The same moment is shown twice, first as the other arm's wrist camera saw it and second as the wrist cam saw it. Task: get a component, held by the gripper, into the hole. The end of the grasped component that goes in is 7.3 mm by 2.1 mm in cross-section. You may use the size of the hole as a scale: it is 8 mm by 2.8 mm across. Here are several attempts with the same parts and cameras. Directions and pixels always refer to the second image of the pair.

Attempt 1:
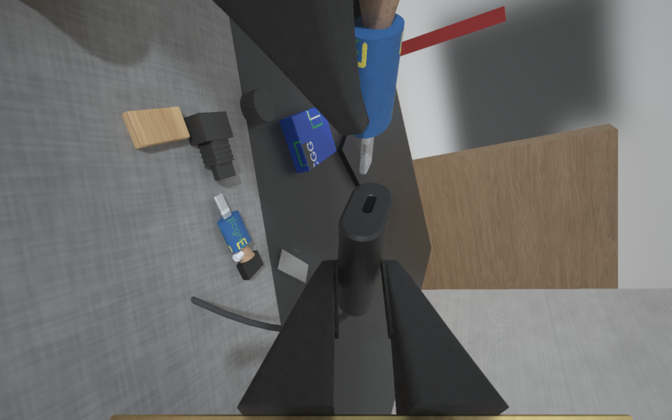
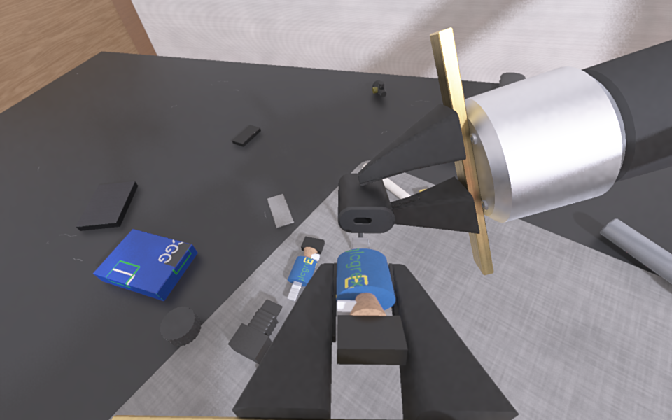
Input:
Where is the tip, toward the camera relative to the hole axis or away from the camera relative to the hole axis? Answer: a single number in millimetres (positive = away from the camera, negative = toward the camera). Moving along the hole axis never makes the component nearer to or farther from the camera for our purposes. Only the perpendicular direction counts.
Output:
2.2
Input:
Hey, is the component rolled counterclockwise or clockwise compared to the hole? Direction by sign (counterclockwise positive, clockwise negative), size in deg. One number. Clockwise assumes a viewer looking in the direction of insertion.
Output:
0
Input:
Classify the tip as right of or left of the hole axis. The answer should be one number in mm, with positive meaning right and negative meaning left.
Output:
-2.2
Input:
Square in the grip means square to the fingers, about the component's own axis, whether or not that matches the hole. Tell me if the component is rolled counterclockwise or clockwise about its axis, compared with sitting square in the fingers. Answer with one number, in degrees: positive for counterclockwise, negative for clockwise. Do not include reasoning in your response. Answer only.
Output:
0
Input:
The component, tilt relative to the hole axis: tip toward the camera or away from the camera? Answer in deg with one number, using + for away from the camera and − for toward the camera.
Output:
0
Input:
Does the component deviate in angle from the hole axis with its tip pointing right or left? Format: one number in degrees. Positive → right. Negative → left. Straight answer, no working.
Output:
0
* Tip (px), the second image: (359, 239)
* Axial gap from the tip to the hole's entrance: 12.3 mm

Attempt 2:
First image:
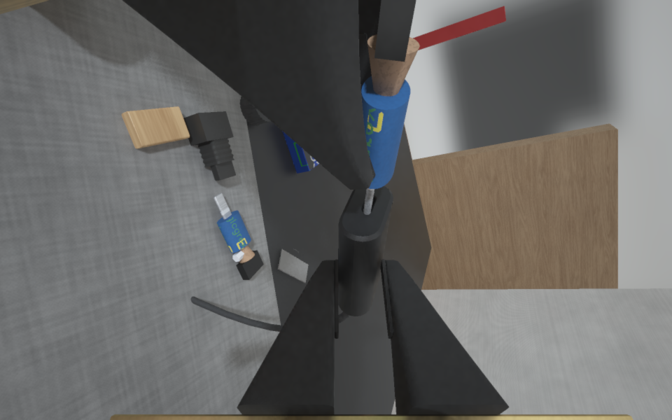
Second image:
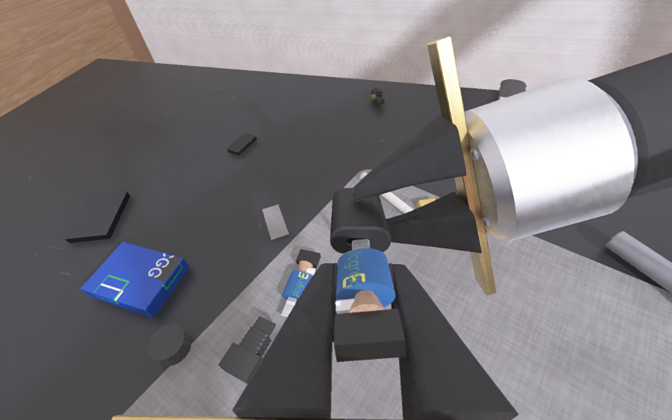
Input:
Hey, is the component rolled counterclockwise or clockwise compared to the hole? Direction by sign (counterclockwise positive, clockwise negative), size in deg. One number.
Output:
8
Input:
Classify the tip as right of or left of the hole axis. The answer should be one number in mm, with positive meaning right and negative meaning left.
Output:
1.6
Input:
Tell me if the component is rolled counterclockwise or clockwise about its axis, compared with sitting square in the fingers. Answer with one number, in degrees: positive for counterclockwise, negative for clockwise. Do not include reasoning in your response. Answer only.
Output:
8
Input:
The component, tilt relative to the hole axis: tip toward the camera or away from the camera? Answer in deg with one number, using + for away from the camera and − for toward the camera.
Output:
2
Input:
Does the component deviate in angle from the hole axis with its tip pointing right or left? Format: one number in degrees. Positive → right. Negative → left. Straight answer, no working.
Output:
1
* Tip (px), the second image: (360, 241)
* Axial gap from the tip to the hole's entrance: 0.2 mm

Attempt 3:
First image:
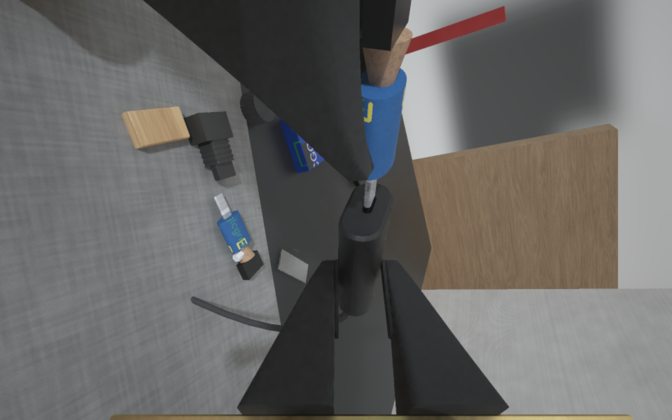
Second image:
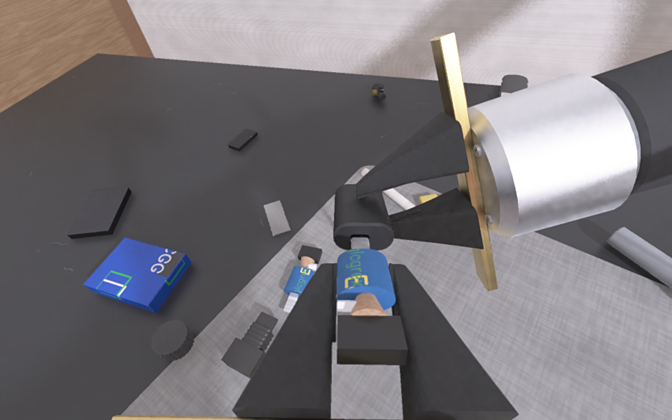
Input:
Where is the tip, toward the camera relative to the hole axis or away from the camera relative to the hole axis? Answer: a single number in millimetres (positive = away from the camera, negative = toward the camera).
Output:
0.0
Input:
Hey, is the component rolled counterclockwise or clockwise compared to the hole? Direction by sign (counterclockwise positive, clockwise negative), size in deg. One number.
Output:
0
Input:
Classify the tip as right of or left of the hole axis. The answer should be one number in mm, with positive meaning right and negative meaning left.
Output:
0.0
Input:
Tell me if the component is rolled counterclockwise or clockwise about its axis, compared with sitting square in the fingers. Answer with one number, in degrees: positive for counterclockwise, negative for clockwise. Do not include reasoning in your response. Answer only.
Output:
0
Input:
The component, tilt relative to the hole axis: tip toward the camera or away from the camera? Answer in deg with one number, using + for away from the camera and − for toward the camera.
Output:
0
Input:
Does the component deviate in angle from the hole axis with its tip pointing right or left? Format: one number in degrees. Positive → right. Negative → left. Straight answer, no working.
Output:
0
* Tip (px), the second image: (359, 239)
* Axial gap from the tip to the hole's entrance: 1.5 mm

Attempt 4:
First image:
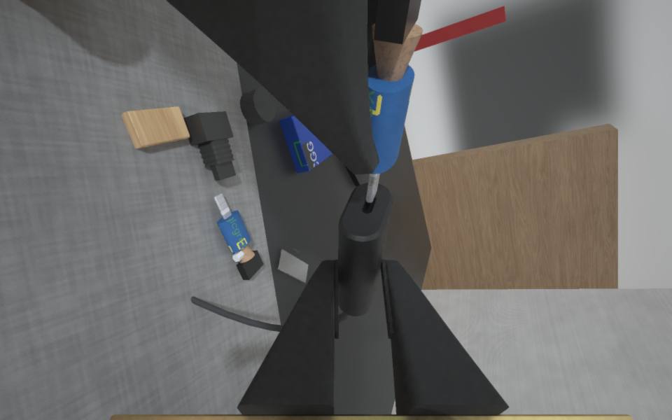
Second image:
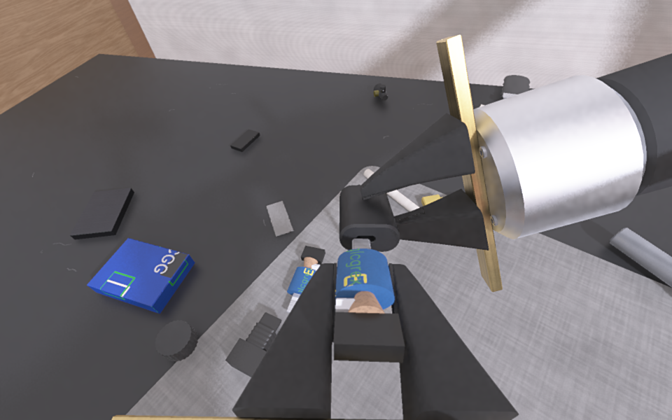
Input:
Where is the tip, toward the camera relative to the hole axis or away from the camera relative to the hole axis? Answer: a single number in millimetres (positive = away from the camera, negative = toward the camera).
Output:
-0.4
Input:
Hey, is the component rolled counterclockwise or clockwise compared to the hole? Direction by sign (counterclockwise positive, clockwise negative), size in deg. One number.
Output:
0
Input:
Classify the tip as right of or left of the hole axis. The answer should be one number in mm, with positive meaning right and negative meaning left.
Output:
-2.0
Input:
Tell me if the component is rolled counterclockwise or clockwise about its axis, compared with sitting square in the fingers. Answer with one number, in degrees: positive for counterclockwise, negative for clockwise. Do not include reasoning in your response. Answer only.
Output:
0
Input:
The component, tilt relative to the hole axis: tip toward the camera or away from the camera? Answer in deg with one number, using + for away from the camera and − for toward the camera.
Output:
2
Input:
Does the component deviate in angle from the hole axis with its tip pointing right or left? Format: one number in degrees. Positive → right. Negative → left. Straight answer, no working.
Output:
1
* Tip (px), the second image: (361, 240)
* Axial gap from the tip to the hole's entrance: 1.7 mm

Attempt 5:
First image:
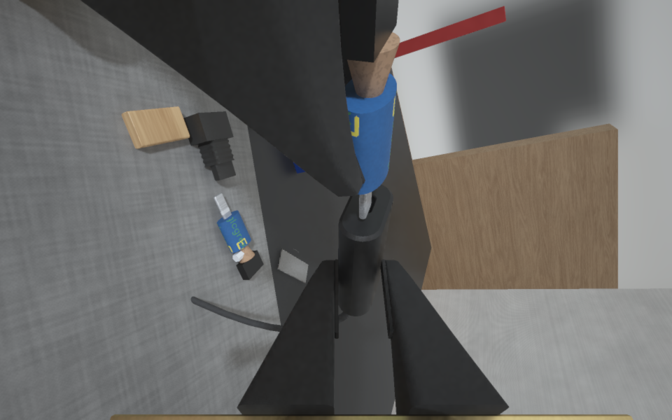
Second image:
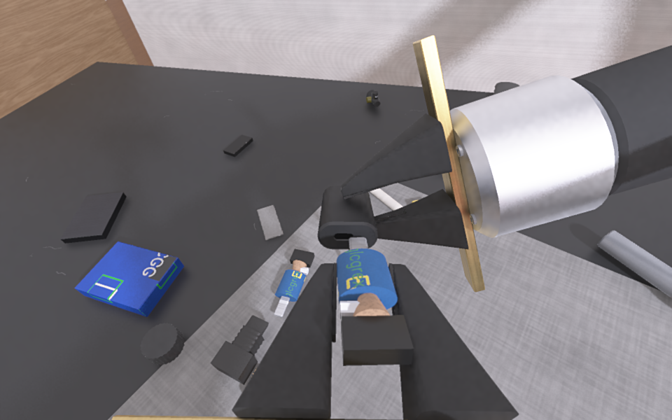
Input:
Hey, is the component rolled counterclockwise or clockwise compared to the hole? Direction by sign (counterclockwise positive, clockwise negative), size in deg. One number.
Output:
0
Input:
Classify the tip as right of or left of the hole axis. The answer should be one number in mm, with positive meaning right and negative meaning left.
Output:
5.7
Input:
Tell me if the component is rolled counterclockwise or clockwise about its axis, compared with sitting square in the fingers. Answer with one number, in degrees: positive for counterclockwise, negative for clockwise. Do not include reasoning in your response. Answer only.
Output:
0
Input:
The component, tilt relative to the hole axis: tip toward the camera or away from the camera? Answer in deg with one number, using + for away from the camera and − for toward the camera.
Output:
-2
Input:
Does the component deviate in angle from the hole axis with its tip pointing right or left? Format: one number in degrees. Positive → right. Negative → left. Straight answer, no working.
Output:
-2
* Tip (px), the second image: (357, 239)
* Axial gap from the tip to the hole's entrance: 2.5 mm

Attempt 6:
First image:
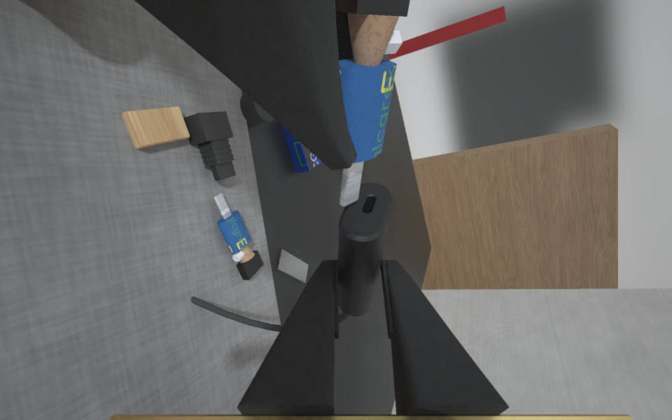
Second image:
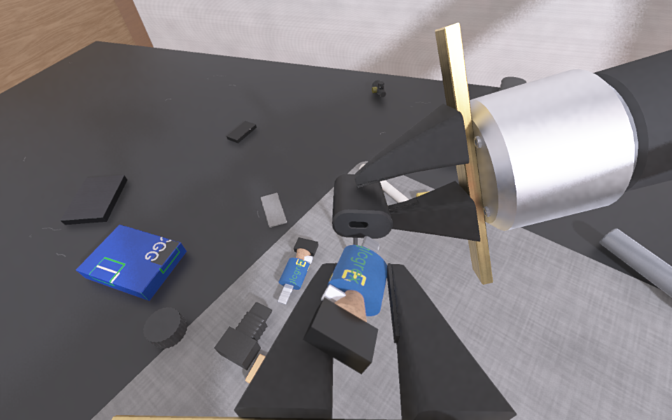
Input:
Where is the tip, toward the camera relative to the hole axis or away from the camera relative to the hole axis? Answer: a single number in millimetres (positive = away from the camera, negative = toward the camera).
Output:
5.8
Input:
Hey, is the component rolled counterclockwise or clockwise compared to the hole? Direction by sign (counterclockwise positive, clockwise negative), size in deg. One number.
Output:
-25
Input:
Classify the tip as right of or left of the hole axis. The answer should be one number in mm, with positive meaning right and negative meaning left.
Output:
4.7
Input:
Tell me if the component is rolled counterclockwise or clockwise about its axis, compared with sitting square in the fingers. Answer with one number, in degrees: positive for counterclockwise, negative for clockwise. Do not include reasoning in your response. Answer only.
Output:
-27
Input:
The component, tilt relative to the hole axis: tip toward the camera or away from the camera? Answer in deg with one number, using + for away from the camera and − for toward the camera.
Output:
3
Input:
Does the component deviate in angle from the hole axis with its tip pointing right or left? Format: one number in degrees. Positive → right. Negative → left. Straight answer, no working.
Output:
13
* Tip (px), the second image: (372, 241)
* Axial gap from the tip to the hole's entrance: 4.6 mm
